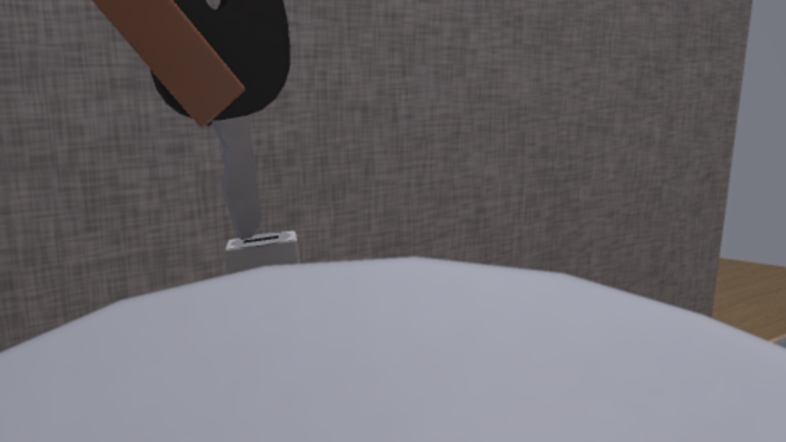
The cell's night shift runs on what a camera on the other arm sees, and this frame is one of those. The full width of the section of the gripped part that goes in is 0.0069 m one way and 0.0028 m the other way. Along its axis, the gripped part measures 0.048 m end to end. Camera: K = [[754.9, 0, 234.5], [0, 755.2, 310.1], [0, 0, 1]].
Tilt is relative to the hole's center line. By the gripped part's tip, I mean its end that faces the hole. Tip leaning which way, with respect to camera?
Away from the camera.
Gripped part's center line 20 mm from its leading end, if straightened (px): (228, 132)
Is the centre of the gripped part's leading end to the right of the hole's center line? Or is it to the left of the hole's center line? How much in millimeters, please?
3.2 mm left
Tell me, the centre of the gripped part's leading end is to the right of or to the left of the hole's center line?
Left
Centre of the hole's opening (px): (260, 239)
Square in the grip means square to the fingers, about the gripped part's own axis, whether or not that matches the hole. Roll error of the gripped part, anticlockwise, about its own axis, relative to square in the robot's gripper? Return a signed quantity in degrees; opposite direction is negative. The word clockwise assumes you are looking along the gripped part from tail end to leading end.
21.0
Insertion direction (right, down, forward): [0.15, 0.95, 0.26]
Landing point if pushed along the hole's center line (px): (247, 254)
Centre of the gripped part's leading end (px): (244, 237)
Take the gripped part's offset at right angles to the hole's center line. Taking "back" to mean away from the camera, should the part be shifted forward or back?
back
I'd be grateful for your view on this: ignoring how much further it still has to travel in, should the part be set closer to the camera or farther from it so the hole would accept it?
farther
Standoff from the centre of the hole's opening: 3.5 mm
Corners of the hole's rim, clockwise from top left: (243, 240), (278, 235), (278, 238), (242, 243)
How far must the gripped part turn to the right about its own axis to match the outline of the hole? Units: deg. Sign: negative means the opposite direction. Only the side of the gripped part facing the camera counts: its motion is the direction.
-22.9
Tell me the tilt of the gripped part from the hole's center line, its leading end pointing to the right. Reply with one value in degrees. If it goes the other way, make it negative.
-1.2
